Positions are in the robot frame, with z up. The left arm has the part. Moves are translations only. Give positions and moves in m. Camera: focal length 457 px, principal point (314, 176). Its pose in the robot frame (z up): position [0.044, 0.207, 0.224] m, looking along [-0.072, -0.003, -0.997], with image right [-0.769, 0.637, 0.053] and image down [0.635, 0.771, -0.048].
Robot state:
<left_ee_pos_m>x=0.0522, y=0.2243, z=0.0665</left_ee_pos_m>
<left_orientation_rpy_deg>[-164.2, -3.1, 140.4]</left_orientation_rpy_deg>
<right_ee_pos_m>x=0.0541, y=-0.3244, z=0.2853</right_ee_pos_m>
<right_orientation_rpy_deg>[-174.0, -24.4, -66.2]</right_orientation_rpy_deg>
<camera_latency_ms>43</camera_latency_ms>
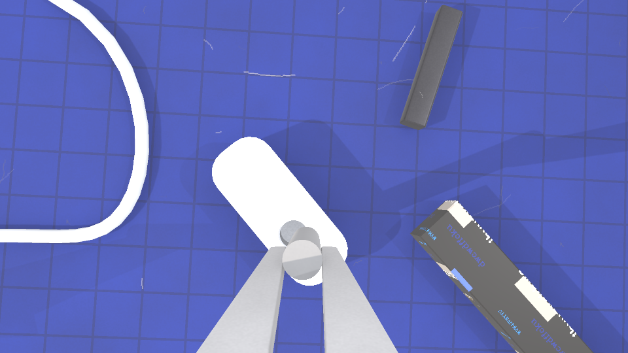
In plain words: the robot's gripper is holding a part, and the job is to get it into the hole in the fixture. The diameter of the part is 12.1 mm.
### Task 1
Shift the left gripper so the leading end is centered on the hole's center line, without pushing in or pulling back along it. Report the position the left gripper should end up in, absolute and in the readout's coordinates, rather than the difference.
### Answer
x=0.0550, y=0.2191, z=0.0665
